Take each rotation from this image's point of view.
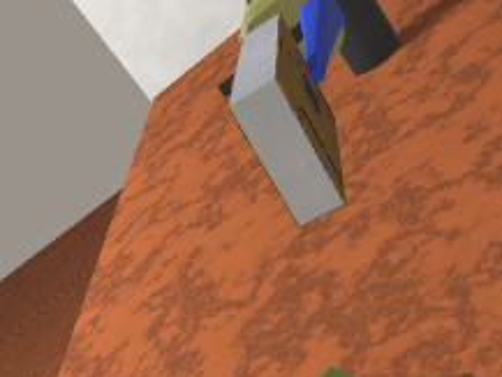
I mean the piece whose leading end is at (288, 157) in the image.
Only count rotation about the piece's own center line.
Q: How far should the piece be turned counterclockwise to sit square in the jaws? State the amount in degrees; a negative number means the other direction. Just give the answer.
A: 5

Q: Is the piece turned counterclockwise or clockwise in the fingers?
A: Clockwise
